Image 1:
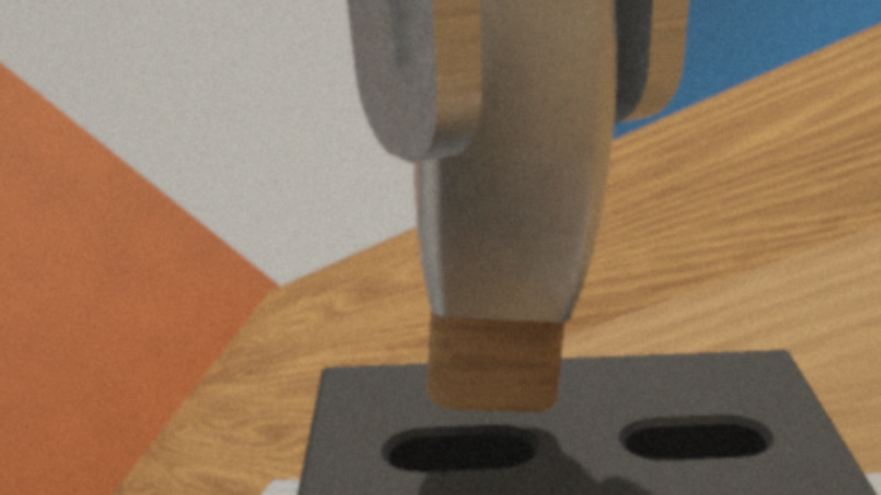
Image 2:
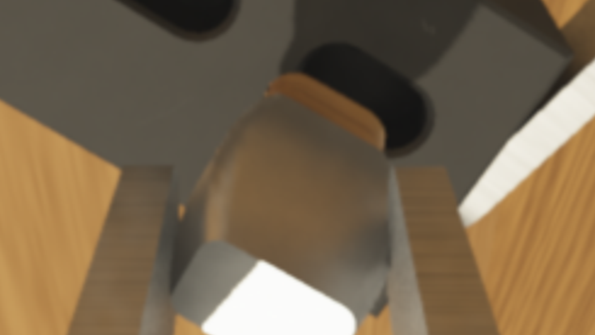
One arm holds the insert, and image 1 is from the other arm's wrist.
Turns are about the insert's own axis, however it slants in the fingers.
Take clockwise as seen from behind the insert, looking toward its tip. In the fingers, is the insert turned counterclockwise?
No
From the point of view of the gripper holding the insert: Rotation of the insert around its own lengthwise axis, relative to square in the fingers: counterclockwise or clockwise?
Clockwise
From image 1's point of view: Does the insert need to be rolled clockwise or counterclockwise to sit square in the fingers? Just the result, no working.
Counterclockwise
